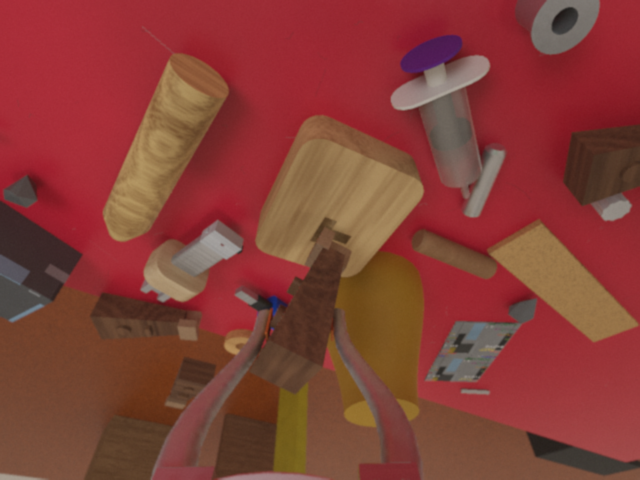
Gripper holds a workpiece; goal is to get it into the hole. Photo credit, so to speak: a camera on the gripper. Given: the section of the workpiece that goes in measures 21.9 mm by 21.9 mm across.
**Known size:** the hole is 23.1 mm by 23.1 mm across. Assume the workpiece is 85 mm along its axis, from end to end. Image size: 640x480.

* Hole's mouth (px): (333, 234)
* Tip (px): (334, 245)
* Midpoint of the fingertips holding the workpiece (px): (301, 312)
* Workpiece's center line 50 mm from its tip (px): (307, 309)
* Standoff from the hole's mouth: 15.2 mm
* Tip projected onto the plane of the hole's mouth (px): (333, 229)
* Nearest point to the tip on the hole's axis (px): (333, 251)
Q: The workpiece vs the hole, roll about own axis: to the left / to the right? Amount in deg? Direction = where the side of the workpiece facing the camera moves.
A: Left, 4°
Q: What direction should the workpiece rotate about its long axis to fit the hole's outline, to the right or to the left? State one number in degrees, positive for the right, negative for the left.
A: 4
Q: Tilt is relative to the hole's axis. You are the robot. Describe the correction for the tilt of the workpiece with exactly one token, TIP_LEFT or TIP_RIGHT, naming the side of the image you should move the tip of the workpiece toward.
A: TIP_LEFT
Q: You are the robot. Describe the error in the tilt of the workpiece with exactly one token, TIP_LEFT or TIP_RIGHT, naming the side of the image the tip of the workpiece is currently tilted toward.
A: TIP_RIGHT
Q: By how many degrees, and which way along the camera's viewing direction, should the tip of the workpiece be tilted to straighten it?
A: 2° toward the camera
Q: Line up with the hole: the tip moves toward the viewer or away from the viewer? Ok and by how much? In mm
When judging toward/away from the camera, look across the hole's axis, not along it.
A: Away, 5.1 mm
